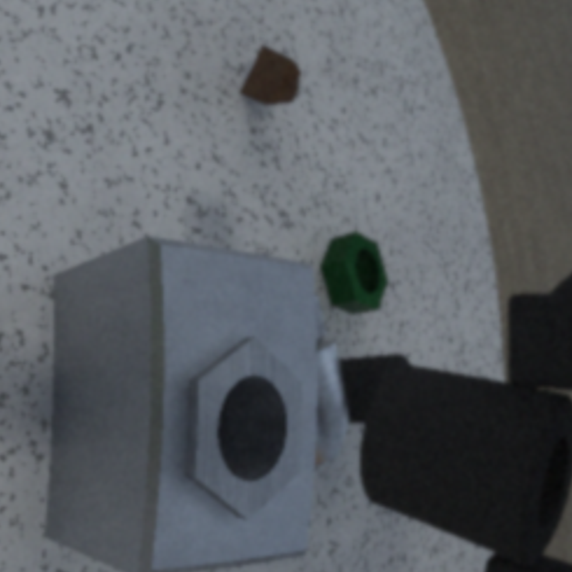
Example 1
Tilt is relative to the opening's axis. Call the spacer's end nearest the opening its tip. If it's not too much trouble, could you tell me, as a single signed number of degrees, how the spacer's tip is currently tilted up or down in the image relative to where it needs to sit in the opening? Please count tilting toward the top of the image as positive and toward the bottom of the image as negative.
+10.2°
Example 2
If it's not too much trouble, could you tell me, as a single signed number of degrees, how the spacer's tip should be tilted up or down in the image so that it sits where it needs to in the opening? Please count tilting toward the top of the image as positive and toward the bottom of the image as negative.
-10.2°
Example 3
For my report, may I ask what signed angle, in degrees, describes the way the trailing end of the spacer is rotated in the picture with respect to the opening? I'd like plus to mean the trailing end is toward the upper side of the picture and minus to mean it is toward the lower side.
-10.2°
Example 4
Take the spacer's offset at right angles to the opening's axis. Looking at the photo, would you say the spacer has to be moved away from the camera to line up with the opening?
Yes
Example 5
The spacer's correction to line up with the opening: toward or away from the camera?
Away
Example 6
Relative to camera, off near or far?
Near
